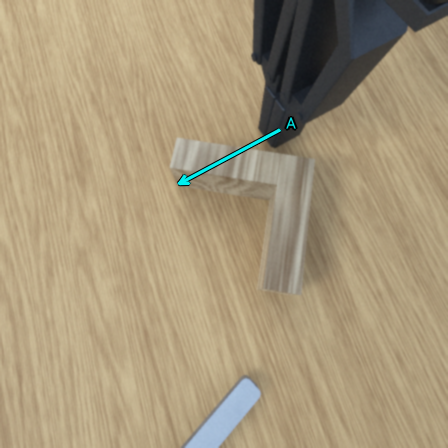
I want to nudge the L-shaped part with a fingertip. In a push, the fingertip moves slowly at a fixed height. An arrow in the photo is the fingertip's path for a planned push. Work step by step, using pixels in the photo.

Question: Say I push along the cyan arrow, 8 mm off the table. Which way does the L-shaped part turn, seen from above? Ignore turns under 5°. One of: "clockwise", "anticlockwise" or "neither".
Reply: Center of mass: [257, 200]
Path: [279, 130] to [179, 183]
Looking along the push, its line passes 40 mm right of the center of mass.
Pushing on the right turns it counterclockwise.
Answer: anticlockwise
